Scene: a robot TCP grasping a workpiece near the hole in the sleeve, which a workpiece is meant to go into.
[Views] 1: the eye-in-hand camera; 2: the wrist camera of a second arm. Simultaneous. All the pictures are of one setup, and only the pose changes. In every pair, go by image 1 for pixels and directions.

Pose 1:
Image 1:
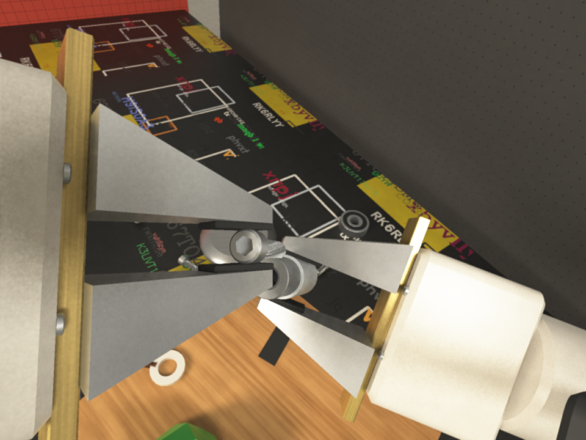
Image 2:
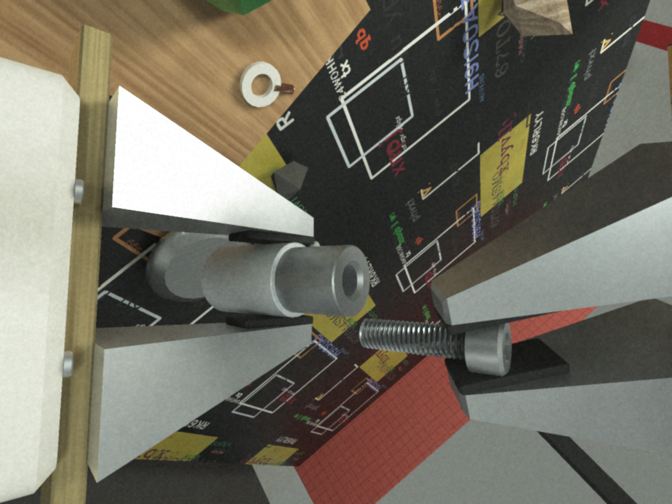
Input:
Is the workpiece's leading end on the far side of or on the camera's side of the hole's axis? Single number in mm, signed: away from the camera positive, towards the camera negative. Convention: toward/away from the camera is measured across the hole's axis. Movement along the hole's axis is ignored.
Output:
-7

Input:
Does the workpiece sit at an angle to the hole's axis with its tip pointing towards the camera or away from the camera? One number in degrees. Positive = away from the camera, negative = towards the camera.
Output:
0

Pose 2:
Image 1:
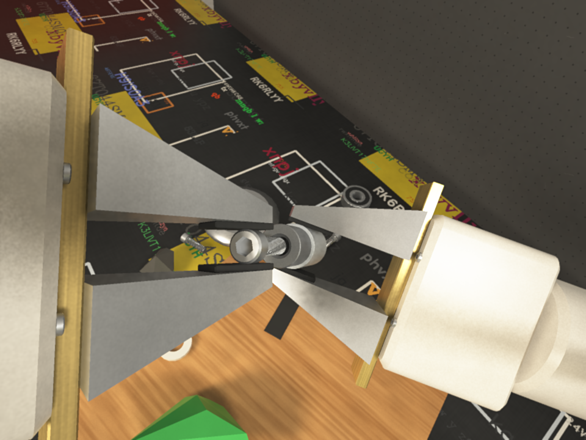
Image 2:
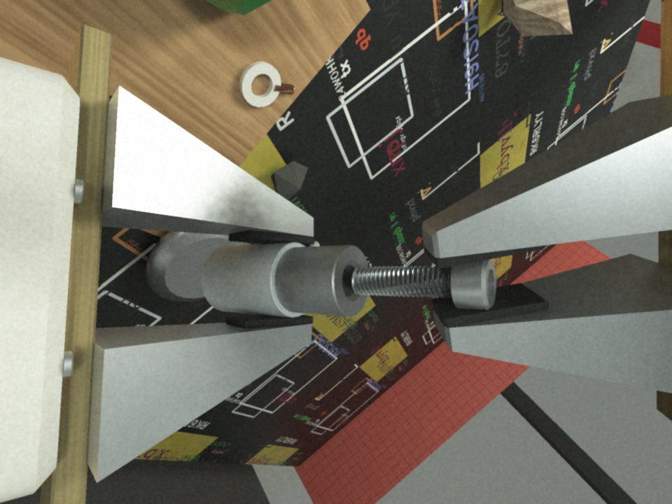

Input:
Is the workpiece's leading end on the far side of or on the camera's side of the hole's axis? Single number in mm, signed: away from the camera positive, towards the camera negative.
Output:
0

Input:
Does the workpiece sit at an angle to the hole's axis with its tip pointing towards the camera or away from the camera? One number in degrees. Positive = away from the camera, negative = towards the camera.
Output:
0

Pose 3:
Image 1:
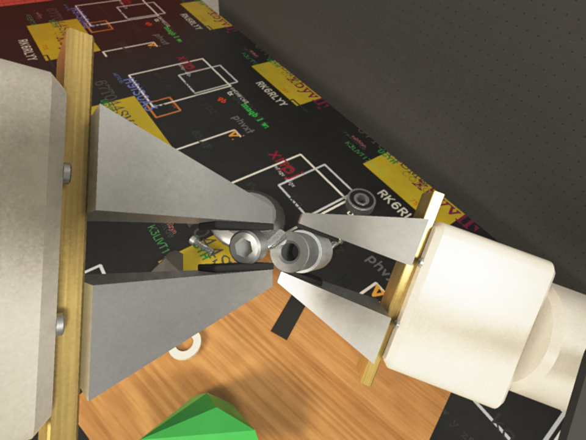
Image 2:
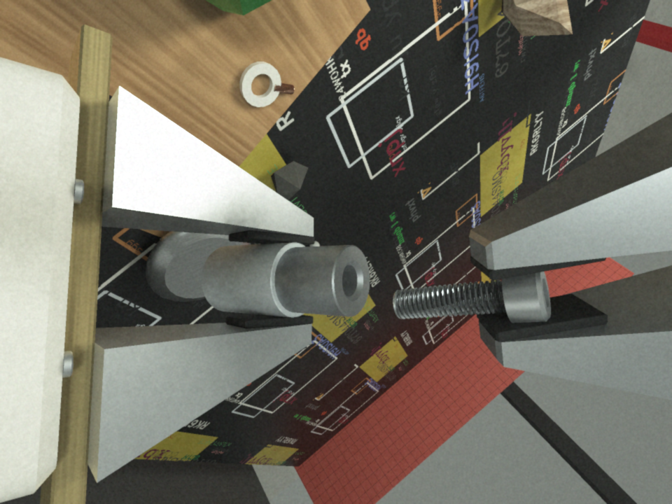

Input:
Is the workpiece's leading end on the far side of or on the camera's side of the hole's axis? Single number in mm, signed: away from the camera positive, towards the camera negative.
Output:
0

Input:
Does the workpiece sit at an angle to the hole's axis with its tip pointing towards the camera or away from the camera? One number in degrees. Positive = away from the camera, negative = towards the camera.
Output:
-1

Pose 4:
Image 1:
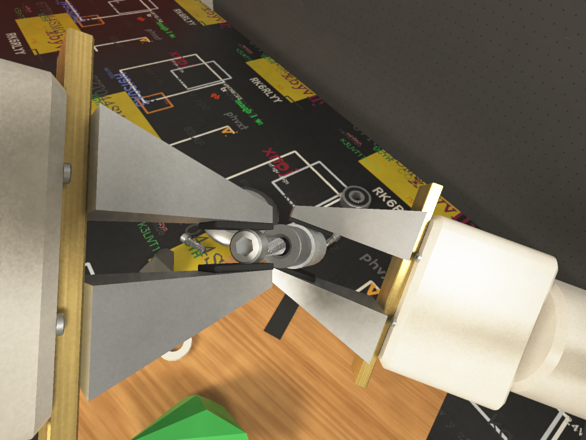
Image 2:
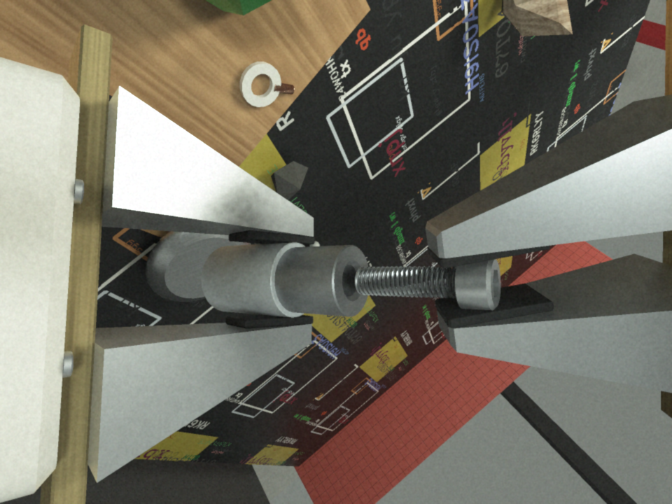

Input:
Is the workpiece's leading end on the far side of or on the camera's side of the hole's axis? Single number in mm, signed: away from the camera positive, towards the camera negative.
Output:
0

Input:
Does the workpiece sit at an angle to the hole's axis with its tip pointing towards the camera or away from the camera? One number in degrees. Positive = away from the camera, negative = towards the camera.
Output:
0
